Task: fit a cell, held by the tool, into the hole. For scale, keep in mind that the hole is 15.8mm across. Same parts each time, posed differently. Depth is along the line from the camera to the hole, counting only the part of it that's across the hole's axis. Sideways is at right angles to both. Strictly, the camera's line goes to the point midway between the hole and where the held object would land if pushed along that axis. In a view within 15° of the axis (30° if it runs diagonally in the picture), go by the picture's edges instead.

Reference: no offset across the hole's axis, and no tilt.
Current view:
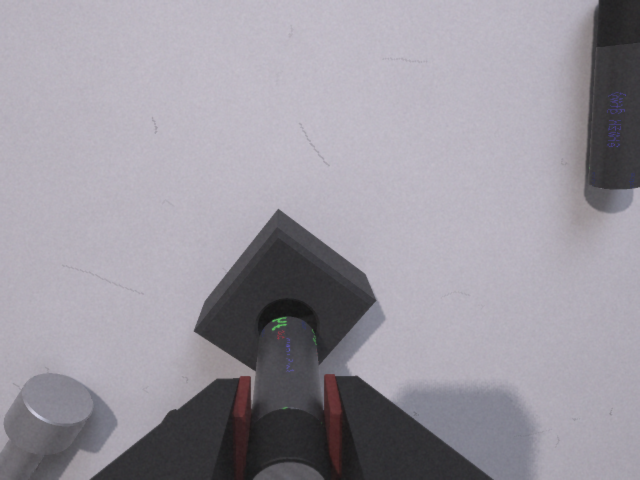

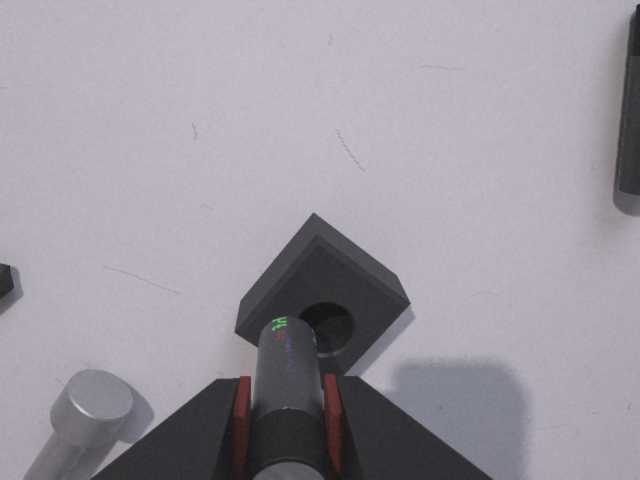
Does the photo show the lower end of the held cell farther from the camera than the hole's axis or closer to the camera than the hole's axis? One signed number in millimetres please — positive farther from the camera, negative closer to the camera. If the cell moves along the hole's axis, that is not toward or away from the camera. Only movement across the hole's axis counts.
-3.7

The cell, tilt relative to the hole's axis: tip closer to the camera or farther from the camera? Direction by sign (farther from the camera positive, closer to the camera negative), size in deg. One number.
2

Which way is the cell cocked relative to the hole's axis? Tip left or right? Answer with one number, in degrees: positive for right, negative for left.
0
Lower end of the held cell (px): (287, 341)
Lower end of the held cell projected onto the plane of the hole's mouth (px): (287, 321)
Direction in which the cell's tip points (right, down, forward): [-0.06, -0.30, 0.95]
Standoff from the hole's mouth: 10.6 mm

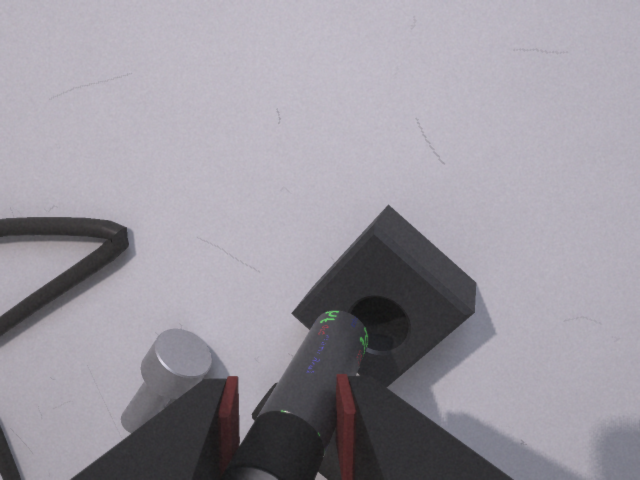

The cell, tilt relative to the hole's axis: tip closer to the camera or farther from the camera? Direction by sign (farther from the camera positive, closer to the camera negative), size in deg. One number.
-3
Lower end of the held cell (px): (340, 334)
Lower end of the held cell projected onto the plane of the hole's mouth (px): (350, 316)
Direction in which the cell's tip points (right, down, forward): [0.30, -0.37, 0.88]
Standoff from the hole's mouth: 10.1 mm

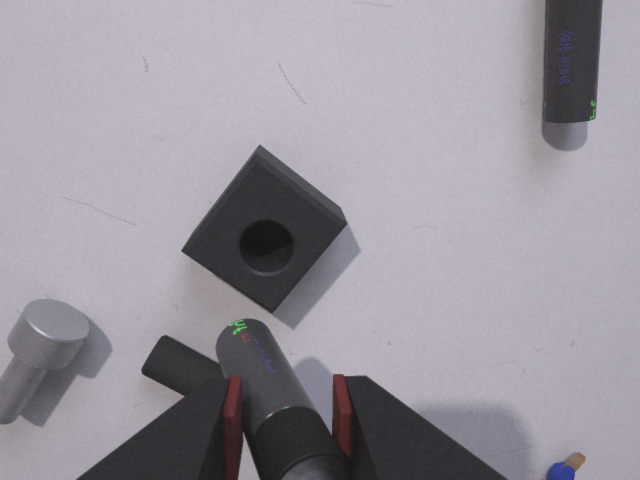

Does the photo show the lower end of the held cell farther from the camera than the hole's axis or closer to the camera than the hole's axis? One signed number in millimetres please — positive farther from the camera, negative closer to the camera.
16.4

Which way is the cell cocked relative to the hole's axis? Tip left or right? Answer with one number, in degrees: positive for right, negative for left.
-17
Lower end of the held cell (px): (244, 344)
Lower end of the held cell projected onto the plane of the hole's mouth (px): (251, 298)
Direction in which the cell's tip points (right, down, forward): [-0.35, -0.29, 0.89]
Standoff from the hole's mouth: 27.6 mm

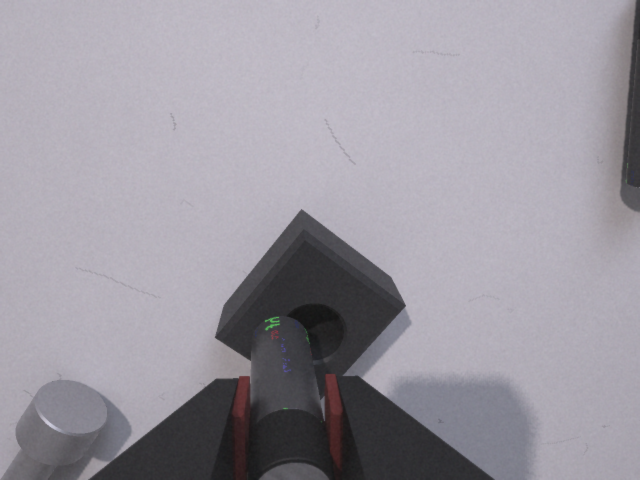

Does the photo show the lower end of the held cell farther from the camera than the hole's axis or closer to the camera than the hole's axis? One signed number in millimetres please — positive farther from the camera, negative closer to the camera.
0.9

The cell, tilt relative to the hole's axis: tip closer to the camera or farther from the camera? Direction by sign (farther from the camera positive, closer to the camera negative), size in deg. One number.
0

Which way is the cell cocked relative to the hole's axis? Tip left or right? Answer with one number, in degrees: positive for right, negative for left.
-3
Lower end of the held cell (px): (280, 341)
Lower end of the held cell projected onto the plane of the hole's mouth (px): (280, 339)
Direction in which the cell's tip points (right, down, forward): [-0.11, -0.30, 0.95]
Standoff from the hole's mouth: 0.8 mm
